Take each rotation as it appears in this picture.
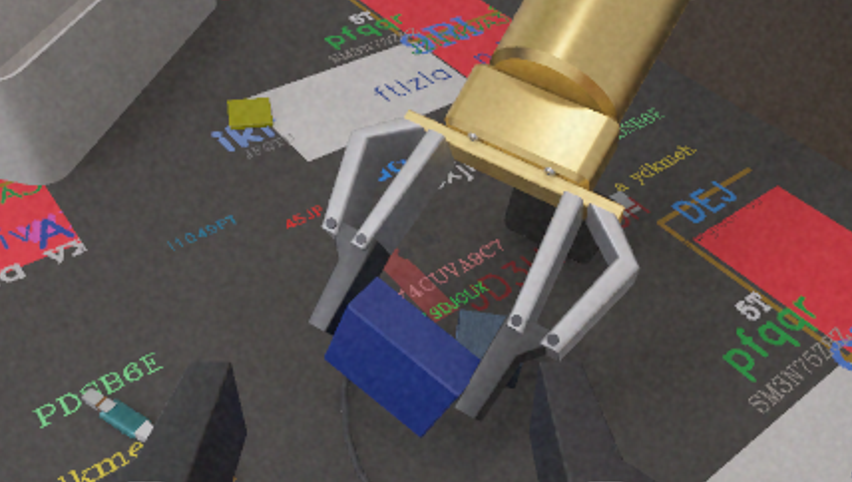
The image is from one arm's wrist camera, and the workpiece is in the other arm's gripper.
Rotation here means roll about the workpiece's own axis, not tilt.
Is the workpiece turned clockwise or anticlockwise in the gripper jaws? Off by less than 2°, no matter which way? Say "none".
Clockwise
